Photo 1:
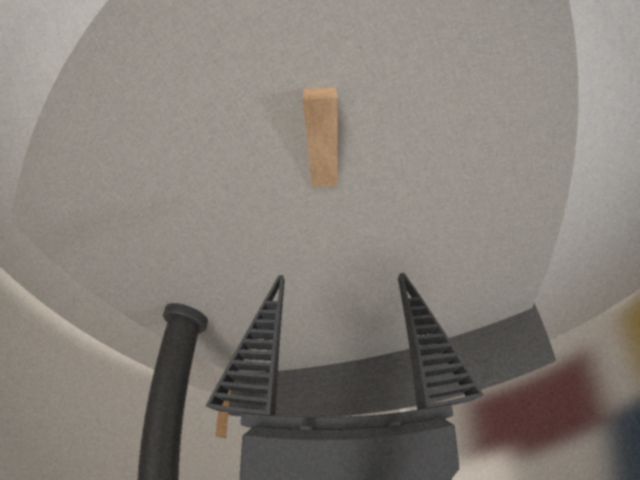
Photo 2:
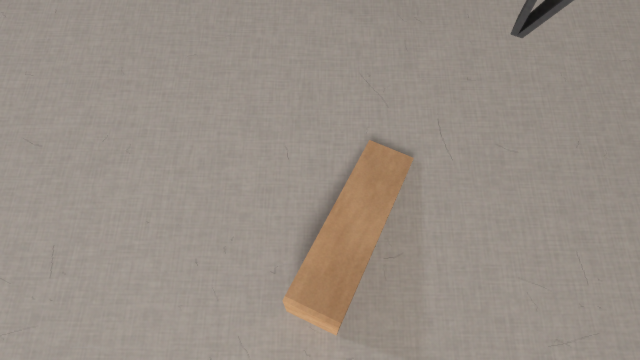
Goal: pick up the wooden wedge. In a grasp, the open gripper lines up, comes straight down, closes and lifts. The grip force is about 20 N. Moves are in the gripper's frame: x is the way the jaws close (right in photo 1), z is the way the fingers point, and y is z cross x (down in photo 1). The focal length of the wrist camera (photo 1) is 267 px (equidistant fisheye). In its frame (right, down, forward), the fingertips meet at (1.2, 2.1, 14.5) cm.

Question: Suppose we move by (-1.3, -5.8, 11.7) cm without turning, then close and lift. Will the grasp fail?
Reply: No.
